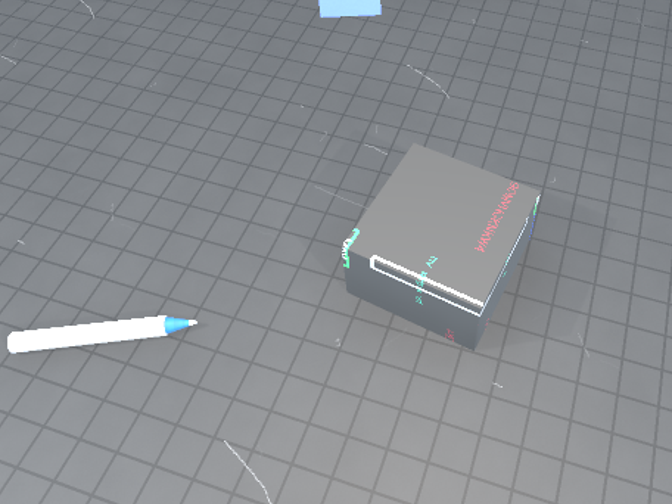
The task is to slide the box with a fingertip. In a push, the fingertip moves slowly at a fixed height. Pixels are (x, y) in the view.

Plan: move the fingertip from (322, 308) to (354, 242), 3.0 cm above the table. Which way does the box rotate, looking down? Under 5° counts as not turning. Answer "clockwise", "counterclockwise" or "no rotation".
clockwise
